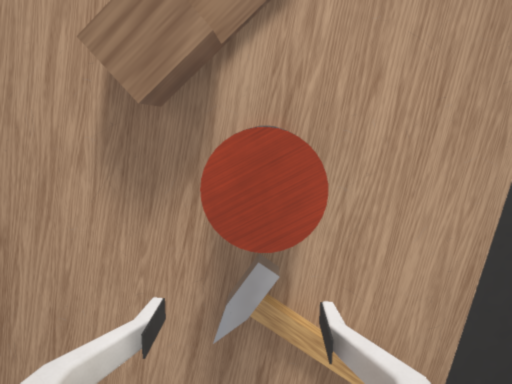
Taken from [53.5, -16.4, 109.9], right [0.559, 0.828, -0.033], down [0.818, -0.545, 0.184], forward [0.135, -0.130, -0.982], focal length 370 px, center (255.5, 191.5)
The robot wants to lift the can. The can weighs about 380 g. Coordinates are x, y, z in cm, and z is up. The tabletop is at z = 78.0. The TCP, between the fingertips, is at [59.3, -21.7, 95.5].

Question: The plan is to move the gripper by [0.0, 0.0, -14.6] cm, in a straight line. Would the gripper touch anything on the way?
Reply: Yes

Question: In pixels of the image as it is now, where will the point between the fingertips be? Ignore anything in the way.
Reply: [254, 220]

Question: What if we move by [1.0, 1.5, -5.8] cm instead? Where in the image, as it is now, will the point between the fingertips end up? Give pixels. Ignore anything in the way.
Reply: [279, 260]

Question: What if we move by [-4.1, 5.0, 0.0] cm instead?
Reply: [288, 164]

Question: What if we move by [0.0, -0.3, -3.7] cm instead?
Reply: [241, 278]

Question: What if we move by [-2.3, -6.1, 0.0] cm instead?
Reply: [96, 340]
